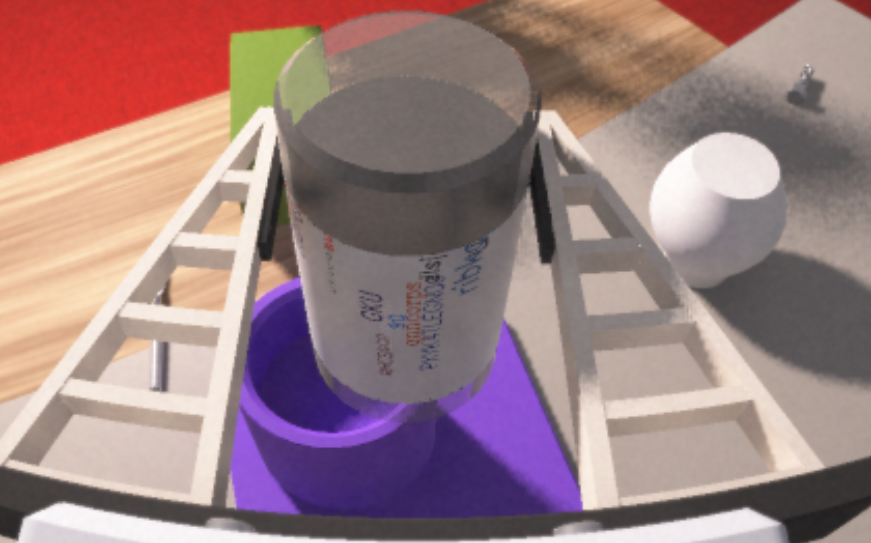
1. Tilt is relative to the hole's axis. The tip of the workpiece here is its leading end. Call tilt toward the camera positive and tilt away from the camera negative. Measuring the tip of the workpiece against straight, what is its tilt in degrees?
-1.5°
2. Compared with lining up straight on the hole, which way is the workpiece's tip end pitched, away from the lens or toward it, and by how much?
Away from the lens, 1.5°
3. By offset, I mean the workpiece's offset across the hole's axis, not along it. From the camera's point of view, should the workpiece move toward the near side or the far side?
Toward the far side.
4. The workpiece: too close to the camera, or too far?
Too close
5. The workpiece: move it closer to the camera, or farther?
Farther
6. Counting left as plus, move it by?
18.2 mm
